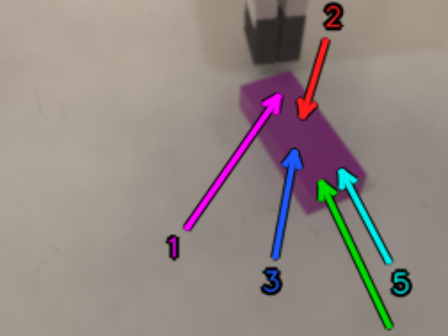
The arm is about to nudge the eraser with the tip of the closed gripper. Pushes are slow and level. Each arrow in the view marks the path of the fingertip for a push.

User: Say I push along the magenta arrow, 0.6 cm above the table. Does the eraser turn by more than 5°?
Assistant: Yes

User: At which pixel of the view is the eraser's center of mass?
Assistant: (298, 137)
